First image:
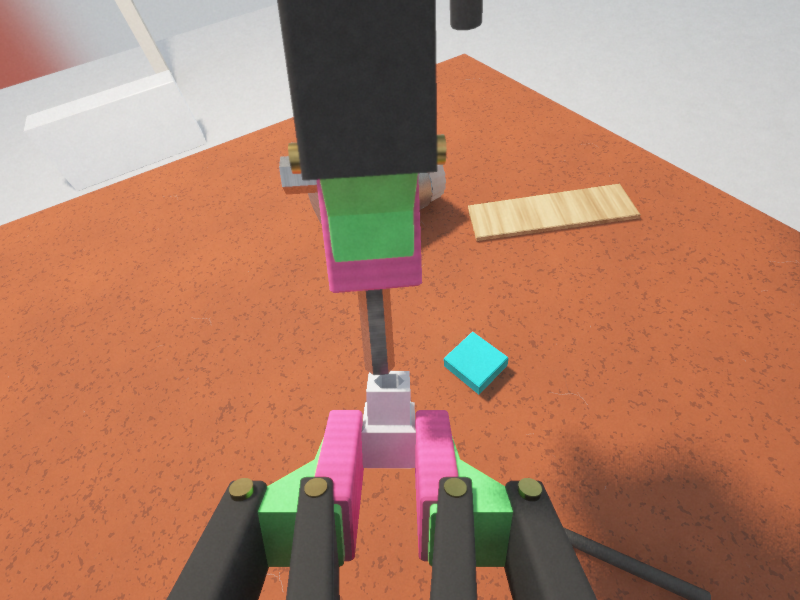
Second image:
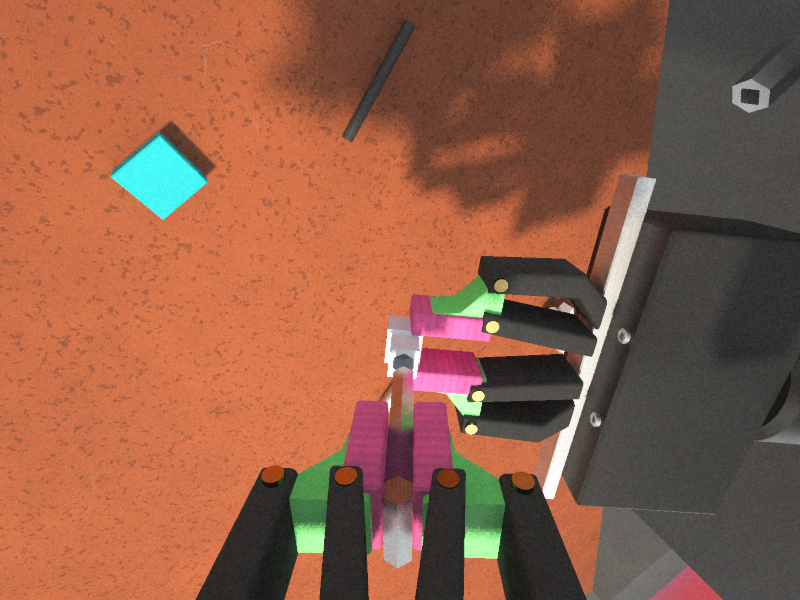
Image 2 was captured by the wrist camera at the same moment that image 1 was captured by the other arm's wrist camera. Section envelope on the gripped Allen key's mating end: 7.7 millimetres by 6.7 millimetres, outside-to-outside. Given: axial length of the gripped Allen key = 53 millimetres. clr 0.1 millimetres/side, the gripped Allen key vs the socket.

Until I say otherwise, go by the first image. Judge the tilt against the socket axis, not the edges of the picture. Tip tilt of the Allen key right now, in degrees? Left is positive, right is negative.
-3°
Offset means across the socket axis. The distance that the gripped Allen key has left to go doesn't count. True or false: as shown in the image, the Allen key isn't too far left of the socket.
False
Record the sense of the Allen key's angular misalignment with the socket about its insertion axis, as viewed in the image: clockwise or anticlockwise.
anticlockwise
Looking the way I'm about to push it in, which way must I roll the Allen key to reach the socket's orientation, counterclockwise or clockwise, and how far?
Clockwise, 6°.
